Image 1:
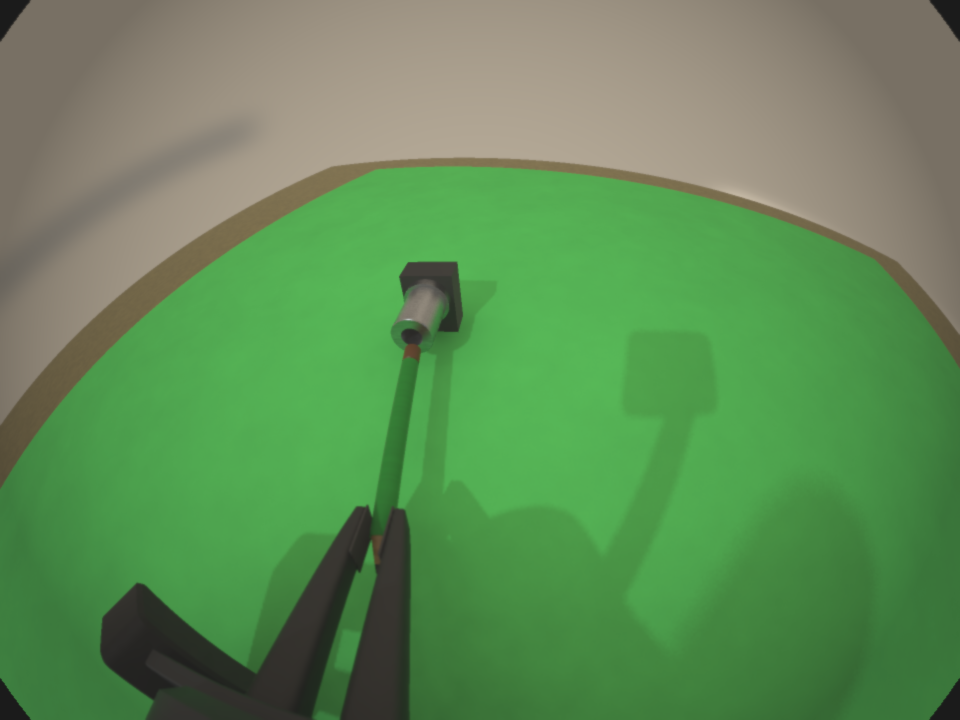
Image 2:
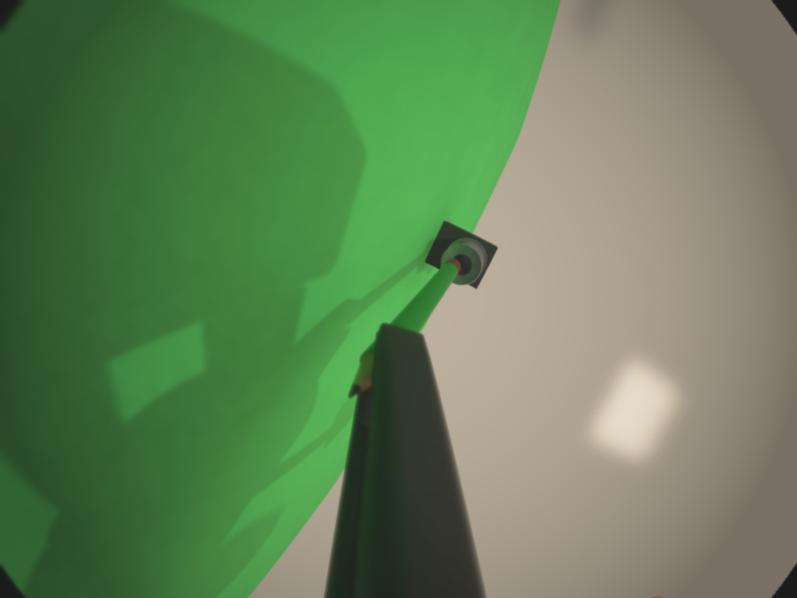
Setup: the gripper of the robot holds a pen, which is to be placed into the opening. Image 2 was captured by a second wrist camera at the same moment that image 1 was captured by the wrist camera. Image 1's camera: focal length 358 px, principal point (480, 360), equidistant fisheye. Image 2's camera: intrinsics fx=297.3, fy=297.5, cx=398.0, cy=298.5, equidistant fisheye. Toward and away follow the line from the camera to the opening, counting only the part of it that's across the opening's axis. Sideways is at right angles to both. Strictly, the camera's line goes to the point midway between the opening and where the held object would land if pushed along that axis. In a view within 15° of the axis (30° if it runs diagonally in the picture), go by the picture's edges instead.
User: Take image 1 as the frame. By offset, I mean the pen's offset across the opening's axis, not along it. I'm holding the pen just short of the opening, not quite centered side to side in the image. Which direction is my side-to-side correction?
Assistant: Leftward.

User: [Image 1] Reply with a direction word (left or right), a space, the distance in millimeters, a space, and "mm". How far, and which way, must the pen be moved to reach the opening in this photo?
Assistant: left 3.0 mm

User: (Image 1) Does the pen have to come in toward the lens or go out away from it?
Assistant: in

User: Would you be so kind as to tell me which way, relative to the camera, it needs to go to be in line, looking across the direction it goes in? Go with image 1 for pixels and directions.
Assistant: Toward the camera

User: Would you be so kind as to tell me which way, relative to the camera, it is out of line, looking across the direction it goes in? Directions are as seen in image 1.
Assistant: Away from the camera

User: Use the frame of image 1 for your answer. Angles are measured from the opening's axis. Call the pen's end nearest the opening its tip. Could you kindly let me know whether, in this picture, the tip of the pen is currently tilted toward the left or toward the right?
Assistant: The tip is tilted toward the left.

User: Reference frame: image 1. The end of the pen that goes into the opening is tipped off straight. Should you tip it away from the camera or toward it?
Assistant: toward
